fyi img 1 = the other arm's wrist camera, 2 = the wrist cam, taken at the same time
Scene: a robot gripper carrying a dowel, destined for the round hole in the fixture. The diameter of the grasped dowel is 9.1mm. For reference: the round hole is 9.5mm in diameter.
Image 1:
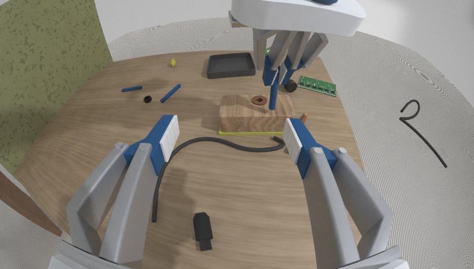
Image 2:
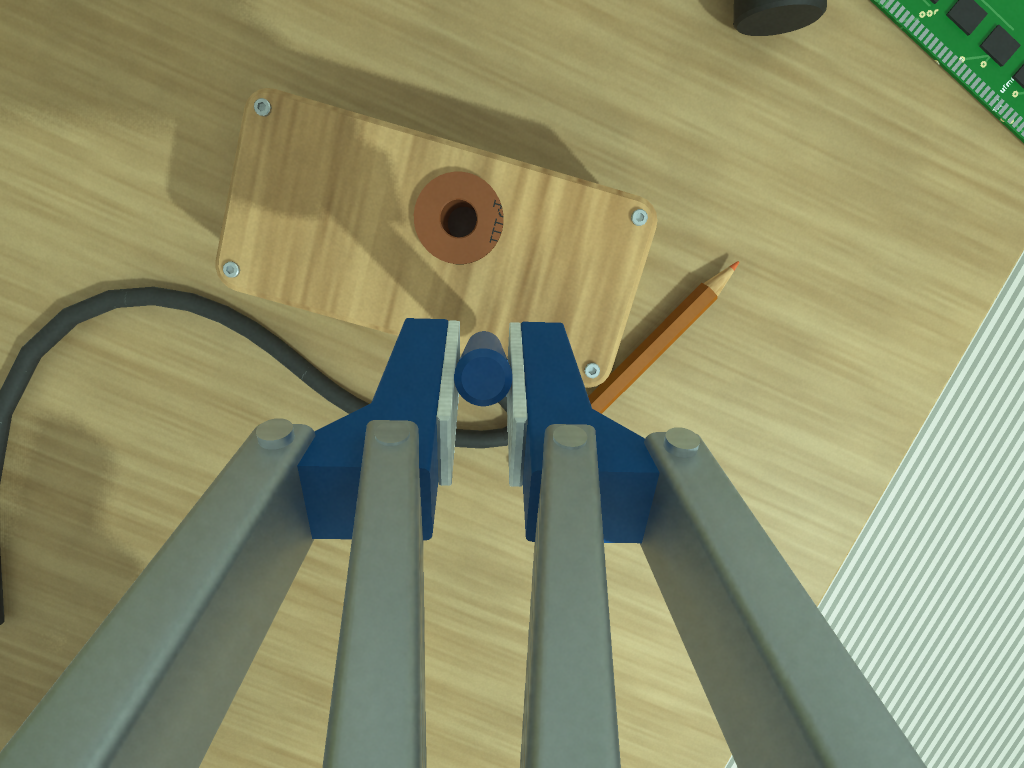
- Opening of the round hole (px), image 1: (259, 99)
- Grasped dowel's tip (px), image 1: (271, 108)
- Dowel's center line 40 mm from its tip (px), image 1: (274, 82)
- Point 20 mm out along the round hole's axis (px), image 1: (259, 88)
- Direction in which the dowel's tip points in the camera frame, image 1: [0.01, 0.73, 0.68]
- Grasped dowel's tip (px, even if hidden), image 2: (484, 348)
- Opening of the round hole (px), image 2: (458, 218)
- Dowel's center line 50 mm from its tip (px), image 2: (483, 368)
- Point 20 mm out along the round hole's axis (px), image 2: (450, 210)
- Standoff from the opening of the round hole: 6.1 mm
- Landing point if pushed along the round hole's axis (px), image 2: (485, 345)
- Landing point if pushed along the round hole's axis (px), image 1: (271, 112)
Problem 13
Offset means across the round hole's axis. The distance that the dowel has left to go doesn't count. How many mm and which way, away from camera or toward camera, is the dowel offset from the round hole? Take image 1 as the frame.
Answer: 28.0 mm toward the camera.
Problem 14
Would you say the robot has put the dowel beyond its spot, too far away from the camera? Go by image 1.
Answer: No
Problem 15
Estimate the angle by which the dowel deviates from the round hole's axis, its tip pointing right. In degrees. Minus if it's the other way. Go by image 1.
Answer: -1
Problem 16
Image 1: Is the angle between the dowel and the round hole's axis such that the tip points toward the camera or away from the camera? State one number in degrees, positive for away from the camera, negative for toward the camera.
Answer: -4
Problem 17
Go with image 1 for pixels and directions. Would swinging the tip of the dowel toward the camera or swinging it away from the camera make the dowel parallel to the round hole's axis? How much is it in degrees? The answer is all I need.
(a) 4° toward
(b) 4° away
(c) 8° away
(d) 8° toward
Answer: b
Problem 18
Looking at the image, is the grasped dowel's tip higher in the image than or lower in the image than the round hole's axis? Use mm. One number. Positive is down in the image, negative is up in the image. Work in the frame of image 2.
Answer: 33.0
